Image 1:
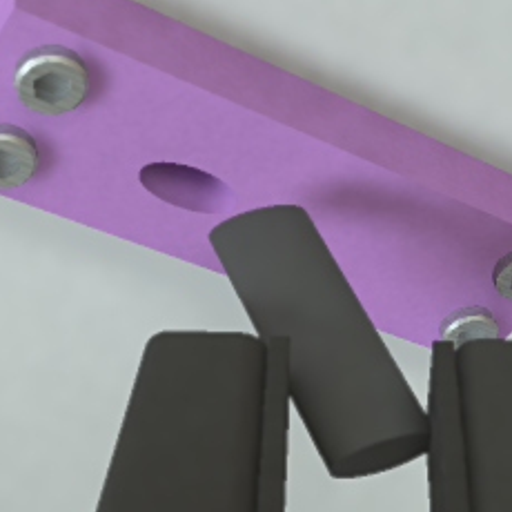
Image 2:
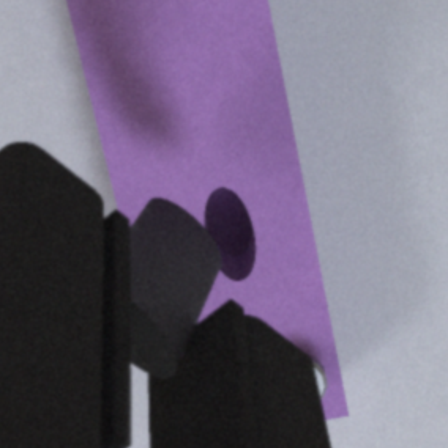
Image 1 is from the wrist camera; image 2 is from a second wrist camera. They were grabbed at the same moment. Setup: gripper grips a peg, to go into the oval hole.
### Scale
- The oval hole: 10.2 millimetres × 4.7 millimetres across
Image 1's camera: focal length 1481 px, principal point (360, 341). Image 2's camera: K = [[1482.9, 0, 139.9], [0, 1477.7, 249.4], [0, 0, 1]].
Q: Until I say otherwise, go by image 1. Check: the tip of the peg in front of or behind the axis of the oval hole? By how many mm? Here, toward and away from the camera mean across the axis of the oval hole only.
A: 0.4 mm in front

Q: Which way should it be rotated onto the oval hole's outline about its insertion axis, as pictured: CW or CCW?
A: CW

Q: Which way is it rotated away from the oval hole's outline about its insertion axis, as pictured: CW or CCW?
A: CCW

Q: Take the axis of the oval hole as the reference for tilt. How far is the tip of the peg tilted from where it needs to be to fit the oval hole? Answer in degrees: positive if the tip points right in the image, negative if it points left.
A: -11.1°

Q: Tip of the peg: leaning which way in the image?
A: Left
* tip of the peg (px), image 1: (257, 224)
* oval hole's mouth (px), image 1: (188, 188)
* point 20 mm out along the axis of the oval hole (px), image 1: (219, 347)
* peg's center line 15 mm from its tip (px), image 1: (321, 339)
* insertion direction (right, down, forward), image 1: [-0.20, -0.72, 0.66]
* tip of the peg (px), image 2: (184, 235)
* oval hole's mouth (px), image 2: (230, 234)
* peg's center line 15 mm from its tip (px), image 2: (158, 281)
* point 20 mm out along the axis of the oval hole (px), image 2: (238, 322)
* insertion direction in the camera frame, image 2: [0.02, -0.39, 0.92]
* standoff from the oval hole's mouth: 7.0 mm
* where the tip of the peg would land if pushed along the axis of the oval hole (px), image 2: (183, 207)
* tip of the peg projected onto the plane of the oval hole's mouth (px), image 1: (245, 173)

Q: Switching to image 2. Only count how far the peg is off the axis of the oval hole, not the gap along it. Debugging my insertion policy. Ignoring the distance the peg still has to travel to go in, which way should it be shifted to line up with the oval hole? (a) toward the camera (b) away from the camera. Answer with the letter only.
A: b

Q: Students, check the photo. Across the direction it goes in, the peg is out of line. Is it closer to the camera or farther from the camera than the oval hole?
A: Closer

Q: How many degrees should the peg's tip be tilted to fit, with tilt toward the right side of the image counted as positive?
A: -8.3°

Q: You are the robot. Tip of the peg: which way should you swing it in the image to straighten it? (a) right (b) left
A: b
